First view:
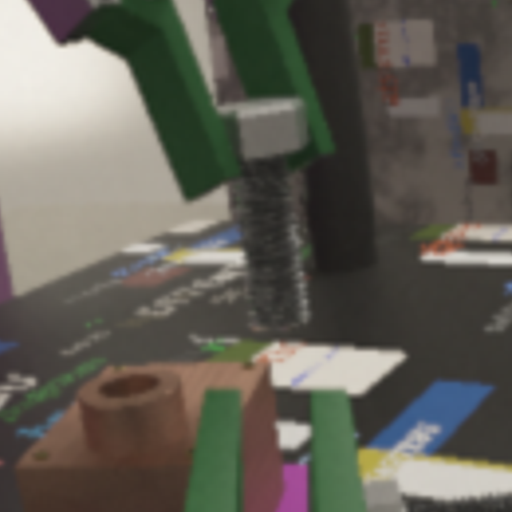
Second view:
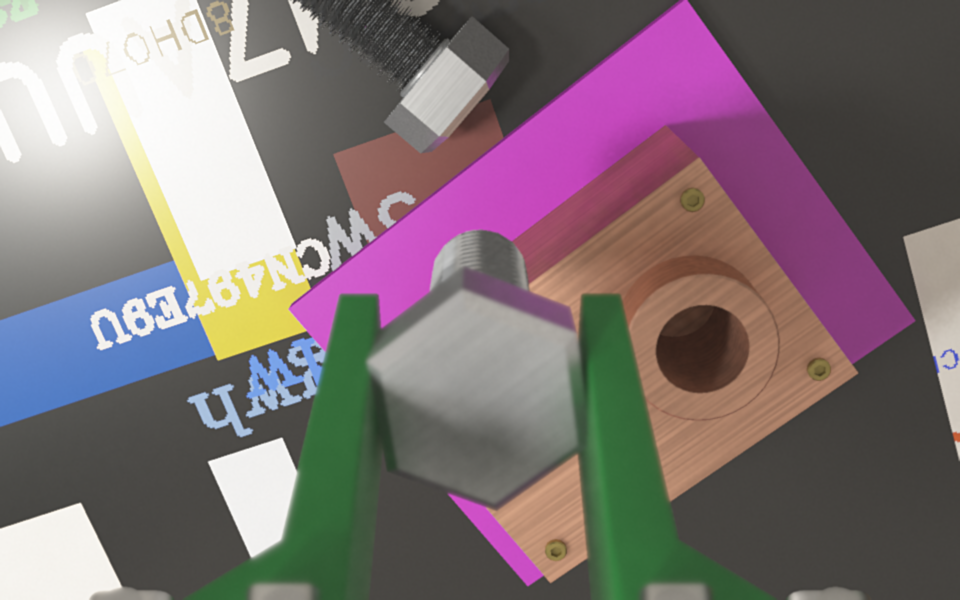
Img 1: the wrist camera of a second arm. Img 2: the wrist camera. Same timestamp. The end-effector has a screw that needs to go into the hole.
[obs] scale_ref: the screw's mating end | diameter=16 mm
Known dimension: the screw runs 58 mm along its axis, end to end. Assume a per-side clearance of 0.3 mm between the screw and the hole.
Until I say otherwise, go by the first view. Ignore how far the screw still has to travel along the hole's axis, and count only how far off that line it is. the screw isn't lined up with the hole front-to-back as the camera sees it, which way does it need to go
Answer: forward, toward the camera
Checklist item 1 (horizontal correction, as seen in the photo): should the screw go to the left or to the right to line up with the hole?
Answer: Left
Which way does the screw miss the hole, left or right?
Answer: right
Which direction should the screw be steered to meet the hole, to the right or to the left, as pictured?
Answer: It should be steered to the left.
